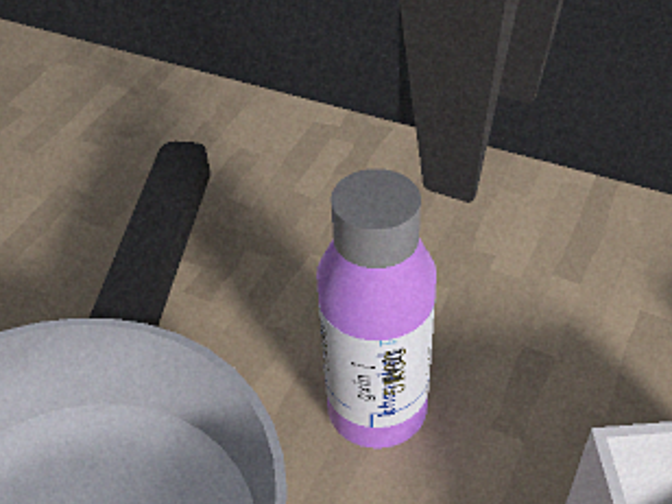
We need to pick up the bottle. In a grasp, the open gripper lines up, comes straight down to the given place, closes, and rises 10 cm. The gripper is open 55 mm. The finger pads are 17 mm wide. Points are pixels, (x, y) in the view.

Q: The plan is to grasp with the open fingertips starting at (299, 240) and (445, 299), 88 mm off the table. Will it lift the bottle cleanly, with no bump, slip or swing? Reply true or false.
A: true
